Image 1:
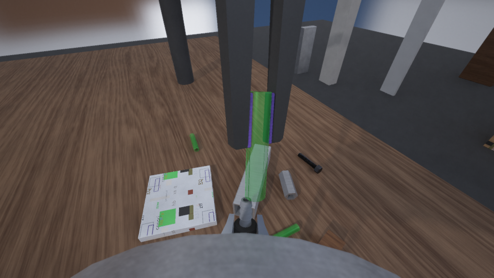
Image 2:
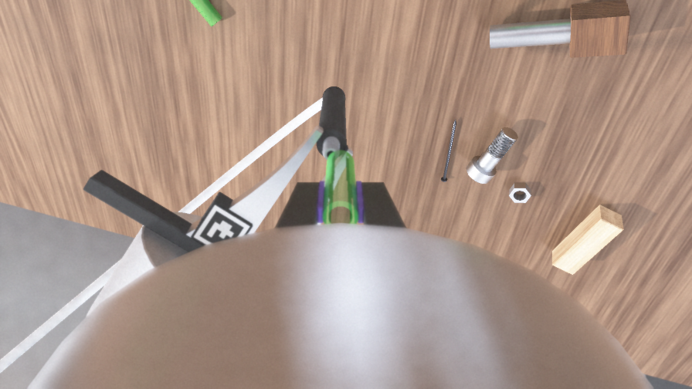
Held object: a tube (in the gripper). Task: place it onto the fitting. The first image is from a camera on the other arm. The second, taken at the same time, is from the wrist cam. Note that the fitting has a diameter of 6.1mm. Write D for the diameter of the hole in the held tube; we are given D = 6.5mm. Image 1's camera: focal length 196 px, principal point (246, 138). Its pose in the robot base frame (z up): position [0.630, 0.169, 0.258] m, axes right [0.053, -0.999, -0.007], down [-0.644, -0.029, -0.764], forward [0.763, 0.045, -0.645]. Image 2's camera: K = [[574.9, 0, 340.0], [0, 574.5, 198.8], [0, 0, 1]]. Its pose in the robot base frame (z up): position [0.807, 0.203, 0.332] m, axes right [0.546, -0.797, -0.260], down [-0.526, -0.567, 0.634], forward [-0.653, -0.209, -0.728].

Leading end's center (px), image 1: (255, 196)
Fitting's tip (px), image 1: (246, 199)
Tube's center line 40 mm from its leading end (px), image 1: (258, 111)
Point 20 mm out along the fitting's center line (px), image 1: (247, 160)
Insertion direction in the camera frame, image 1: [-0.03, 0.96, 0.27]
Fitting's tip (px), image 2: (330, 154)
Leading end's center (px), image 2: (340, 163)
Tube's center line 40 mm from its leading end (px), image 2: (340, 206)
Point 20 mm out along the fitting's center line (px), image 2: (329, 173)
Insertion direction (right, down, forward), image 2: [0.00, -0.37, 0.93]
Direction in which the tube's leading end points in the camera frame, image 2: [0.00, -0.37, 0.93]
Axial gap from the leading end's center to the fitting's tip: 2 mm
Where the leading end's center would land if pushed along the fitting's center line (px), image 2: (340, 161)
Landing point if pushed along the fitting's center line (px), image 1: (254, 200)
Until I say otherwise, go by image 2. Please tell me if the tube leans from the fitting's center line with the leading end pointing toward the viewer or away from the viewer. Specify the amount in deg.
0°
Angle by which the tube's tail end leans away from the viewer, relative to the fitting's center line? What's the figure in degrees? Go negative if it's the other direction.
0
